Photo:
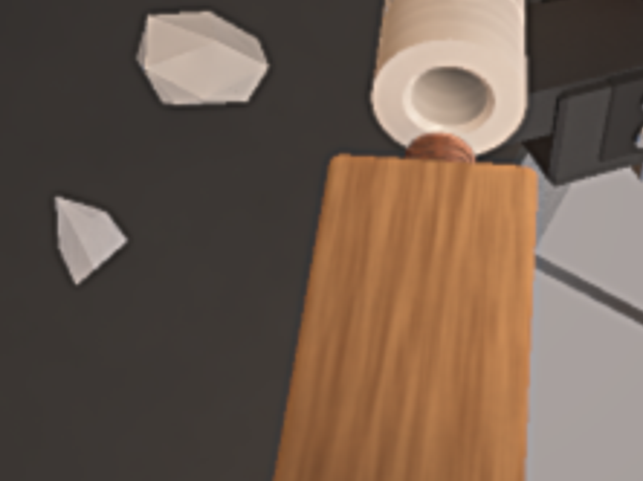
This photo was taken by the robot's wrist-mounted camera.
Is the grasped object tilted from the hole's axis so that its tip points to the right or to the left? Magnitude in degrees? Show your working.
Tip at [439, 156]
30 mm back along its center line: [421, 327]
If it were straight, that would be at [428, 327]
The difference has a component of 6.5 px to the left
At about 8.36 px/mm, that's 6.5 / 8.36 = 0.8 mm
Its back end leans asin(0.8 / 30) = 2° that way, so its tip points to the right
Answer: right, 2 degrees

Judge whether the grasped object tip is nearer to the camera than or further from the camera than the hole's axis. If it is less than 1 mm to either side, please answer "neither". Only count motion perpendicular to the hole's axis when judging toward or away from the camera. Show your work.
Tip at [439, 156], hole at [448, 101]
Gap along the axis ≈ 8.6 mm
Pushed straight in, it lands at [442, 115]
Its miss has a component of 14.7 px further from the camera
Scale that way ≈ 5.29 px/mm
Offset = 14.7 / 5.29 = 2.8 mm
Answer: further

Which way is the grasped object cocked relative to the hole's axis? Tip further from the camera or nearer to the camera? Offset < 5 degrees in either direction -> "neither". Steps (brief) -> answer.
If it were straight, the grasped object would be seen about 43° from end-on
It's seen about 43° from end-on
Its back end leans 43 - 43 = 0°
Answer: neither

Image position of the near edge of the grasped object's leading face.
[441, 130]

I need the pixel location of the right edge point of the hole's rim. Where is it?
[487, 103]

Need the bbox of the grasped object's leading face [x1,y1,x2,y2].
[405, 130, 474, 181]

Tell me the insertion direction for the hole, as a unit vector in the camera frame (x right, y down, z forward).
[0.07, -0.70, 0.71]

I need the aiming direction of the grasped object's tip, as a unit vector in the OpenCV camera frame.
[0.09, -0.70, 0.71]

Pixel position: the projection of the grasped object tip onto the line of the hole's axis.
[446, 142]
